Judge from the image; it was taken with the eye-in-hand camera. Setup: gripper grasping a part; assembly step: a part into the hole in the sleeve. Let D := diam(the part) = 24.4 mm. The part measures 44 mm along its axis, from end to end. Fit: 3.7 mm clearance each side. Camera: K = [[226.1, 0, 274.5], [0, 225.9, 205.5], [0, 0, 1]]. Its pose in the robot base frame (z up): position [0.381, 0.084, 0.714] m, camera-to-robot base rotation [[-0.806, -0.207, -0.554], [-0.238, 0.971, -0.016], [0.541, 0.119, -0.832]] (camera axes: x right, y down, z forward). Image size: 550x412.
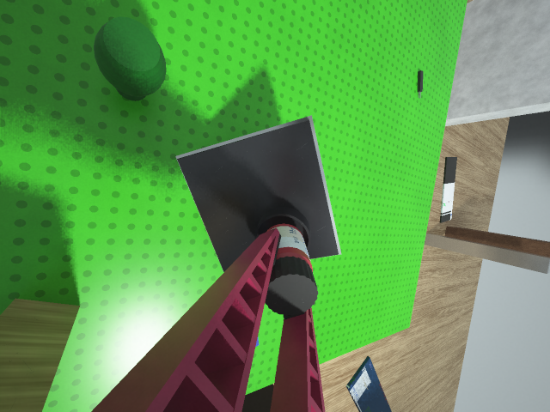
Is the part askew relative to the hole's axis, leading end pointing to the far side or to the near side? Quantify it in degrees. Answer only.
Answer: near side, 1°

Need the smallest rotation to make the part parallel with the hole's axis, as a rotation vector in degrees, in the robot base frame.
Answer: [-2, 10, -4]

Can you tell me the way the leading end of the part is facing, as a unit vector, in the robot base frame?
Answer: [-0.39, -0.39, -0.84]

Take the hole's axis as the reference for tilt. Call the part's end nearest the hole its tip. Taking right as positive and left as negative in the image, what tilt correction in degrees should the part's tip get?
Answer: 11°

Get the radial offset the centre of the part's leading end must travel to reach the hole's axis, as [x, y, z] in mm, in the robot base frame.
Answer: [-0.1, 1.0, -0.5]

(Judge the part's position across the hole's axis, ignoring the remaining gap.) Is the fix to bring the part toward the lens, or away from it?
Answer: Away from the lens, 1.1 mm.

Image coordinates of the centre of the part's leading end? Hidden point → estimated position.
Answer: (282, 240)

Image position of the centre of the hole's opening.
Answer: (282, 239)

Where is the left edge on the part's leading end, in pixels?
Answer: (265, 238)

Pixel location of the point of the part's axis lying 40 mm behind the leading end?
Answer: (290, 288)

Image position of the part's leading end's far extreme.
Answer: (279, 254)

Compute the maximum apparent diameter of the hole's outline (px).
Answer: 52 px

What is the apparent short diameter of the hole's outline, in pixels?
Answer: 45 px

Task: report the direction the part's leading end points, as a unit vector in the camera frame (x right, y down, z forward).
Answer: [-0.05, -0.40, 0.92]

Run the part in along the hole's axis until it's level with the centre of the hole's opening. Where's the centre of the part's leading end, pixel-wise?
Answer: (282, 238)

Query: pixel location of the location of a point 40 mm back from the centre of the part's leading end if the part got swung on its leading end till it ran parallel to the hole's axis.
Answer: (273, 285)
